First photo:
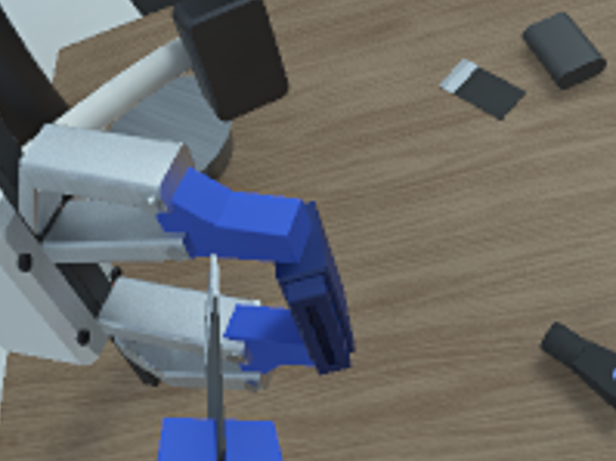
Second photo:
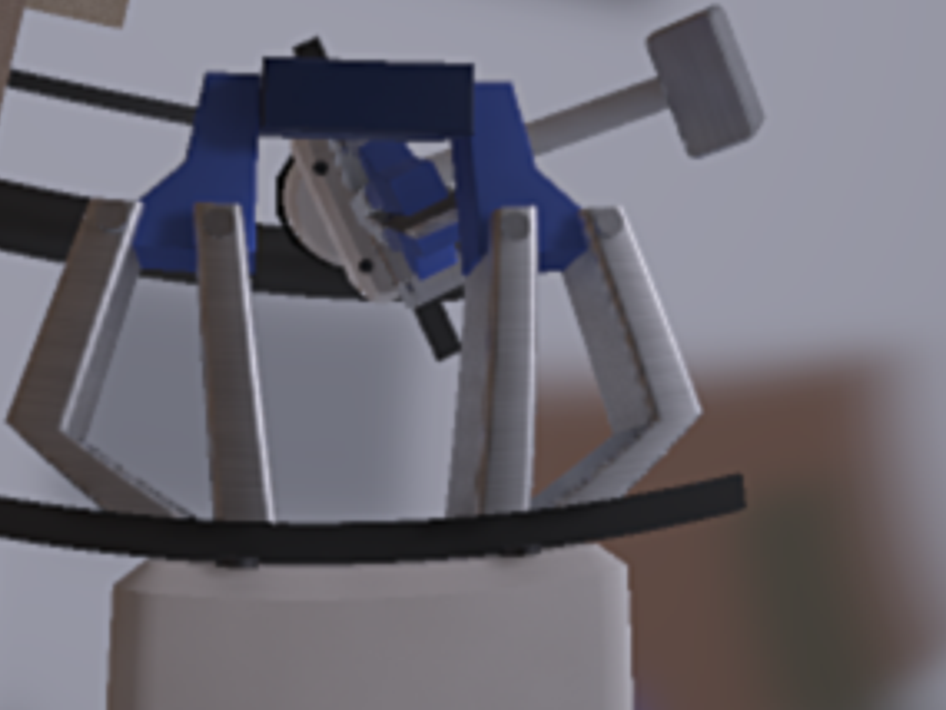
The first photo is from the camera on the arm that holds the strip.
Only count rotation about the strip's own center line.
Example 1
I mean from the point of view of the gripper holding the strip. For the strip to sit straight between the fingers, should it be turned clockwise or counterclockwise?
Clockwise

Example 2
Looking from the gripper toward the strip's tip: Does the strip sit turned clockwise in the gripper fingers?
No
